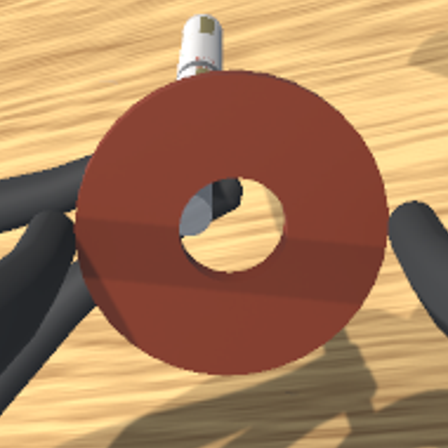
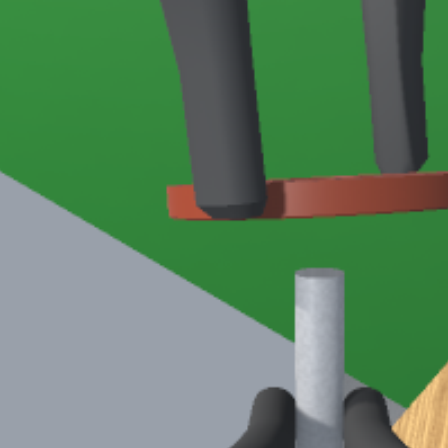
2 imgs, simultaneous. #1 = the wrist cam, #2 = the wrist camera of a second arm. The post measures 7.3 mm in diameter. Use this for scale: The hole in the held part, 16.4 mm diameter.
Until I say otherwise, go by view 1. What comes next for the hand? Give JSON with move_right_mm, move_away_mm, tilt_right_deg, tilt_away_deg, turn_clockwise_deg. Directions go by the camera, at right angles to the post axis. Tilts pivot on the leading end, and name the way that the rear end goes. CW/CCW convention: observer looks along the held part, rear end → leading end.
{"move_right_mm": -6.6, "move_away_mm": 2.5, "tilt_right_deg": -4, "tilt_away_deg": 6, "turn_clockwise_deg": 0}
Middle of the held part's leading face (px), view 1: [231, 221]
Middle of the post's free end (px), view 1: [189, 215]
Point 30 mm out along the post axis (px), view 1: [183, 300]
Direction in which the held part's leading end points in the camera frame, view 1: [-0.09, -0.25, 0.96]
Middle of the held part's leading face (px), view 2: [327, 209]
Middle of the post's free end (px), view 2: [319, 272]
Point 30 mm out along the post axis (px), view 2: [319, 57]
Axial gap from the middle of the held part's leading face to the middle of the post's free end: 8.2 mm
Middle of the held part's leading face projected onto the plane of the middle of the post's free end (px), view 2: [327, 262]
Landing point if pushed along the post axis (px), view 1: [230, 202]
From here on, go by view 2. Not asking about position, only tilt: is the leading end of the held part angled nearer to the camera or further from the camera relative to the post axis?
Nearer
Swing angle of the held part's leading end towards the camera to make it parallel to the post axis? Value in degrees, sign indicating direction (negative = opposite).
-7
